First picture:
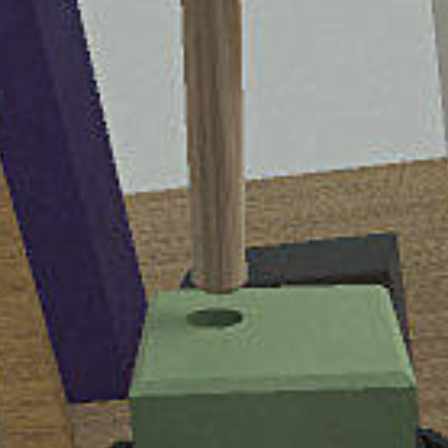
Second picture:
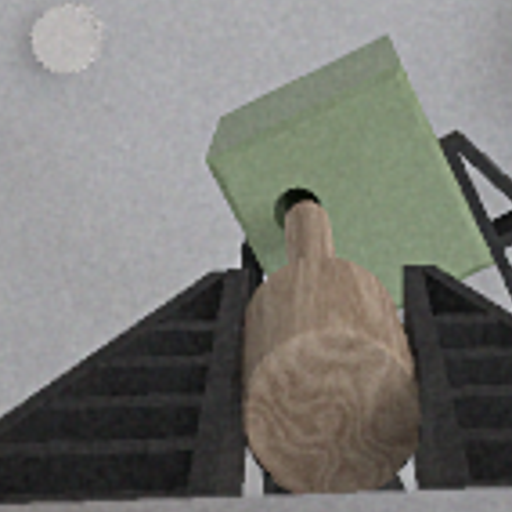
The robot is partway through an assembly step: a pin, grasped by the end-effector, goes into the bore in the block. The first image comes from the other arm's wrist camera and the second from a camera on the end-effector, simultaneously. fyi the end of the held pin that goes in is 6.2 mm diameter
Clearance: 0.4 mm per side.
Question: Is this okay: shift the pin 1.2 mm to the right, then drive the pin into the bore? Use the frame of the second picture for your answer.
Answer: Not yet. That move goes the wrong way. Swing the pin's back end 2 degrees to the left, pivoting on its tip. Shift the pin 1.2 mm to the left. Then slide it straight in.
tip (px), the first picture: (219, 289)
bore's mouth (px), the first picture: (214, 318)
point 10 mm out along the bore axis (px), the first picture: (208, 236)
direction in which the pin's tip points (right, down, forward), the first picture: [-0.03, 0.87, 0.49]
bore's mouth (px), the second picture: (298, 211)
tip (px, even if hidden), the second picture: (306, 221)
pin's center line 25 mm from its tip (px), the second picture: (313, 271)
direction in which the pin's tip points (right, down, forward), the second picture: [-0.10, -0.35, 0.93]
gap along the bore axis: 3.9 mm
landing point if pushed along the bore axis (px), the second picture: (306, 214)
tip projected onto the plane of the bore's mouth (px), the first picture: (221, 320)
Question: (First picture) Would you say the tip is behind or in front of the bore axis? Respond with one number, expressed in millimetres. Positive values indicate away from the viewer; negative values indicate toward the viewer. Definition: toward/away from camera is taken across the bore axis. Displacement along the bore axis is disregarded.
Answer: -1.0
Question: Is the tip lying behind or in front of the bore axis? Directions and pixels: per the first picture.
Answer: in front
